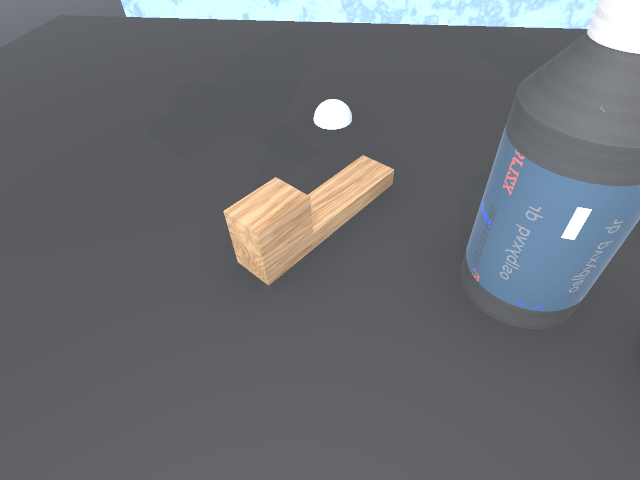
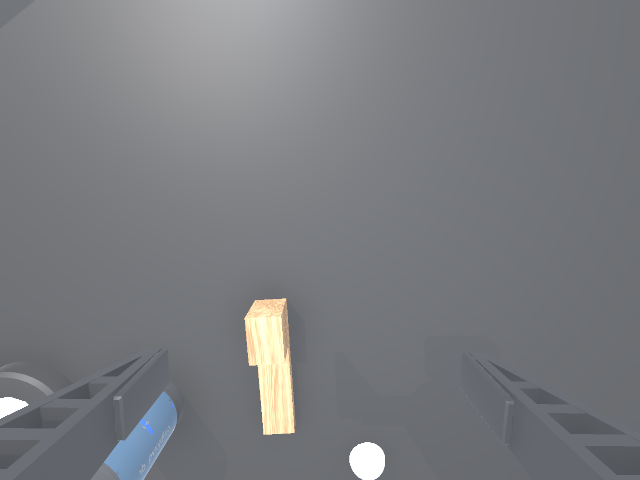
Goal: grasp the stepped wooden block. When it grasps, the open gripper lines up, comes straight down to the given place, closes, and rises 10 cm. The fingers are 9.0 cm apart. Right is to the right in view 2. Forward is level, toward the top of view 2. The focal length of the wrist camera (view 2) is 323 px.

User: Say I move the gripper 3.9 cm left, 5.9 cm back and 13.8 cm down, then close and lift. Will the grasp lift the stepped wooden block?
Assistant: Yes.

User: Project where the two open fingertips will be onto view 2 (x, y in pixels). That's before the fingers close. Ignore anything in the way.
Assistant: (205, 342) and (324, 344)

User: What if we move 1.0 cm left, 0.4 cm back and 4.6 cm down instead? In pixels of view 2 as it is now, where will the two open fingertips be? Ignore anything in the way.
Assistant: (194, 320) and (392, 322)

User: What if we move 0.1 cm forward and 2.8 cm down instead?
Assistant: (201, 326) and (429, 329)

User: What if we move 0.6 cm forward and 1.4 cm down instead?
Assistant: (186, 329) and (443, 333)

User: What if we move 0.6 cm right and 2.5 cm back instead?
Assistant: (193, 437) and (474, 440)

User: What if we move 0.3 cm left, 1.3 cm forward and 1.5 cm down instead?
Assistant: (178, 307) and (435, 310)

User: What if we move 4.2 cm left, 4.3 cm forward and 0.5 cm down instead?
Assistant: (29, 227) and (326, 231)
